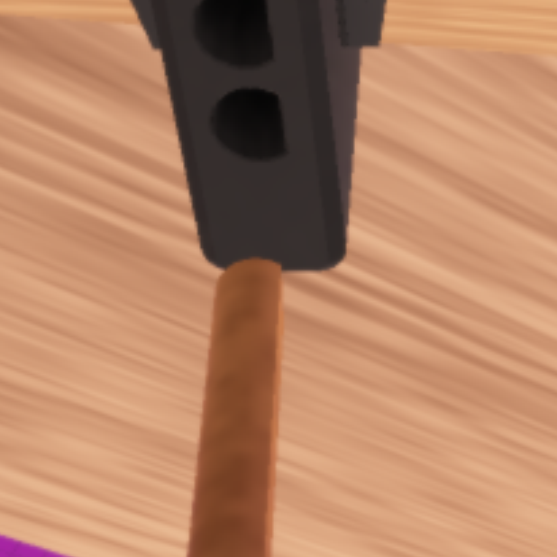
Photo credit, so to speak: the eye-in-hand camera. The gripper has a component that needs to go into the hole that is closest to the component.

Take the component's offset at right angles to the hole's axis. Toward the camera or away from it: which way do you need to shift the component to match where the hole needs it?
Away
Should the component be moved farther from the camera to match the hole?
Yes
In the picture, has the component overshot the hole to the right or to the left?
It has overshot to the right.
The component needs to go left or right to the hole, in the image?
Left
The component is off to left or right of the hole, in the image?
Right
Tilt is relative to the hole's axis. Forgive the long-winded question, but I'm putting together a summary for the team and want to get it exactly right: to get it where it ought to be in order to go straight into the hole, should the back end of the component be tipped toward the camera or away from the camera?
Away
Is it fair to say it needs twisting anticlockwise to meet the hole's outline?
Yes
